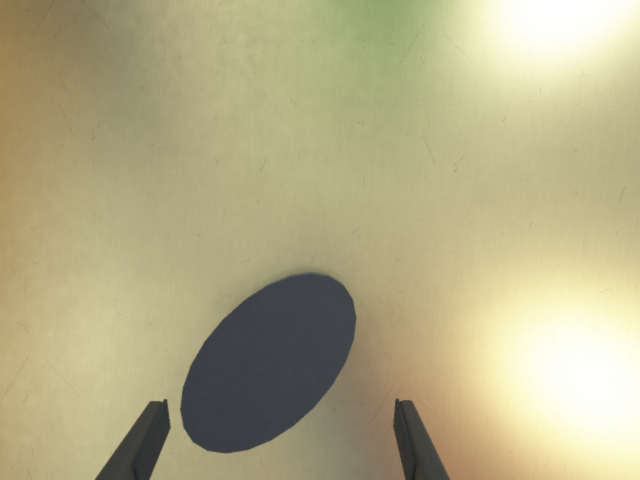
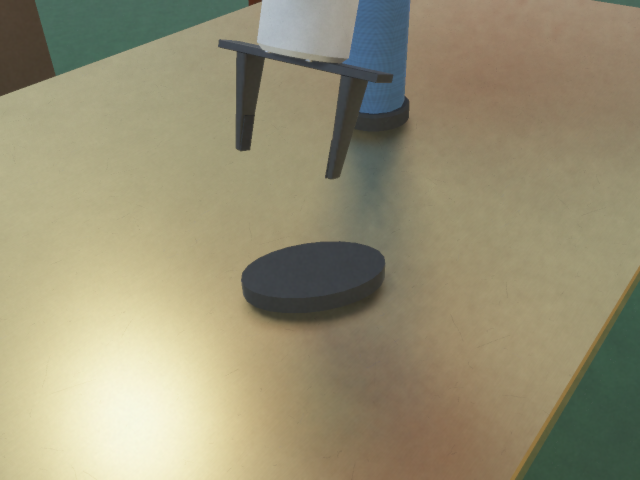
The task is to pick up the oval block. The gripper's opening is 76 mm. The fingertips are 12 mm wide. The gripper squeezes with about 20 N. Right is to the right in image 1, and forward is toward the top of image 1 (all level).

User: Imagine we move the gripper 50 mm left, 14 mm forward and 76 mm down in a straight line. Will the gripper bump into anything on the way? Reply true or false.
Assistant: false
